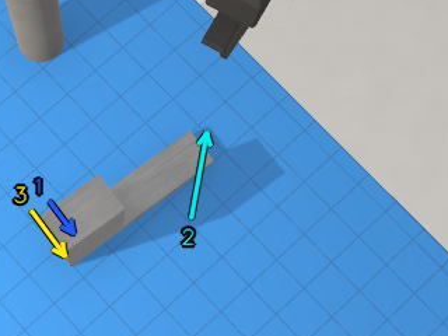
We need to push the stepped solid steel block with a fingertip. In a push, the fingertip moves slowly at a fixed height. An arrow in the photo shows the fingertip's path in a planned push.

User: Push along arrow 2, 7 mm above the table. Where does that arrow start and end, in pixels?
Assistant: From [191, 217] to [206, 133]

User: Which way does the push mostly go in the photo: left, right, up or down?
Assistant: up

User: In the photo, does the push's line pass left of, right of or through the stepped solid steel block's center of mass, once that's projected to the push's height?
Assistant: Right of it

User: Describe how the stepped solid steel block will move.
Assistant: It slides, and turns counterclockwise by about 10° (seen from above).
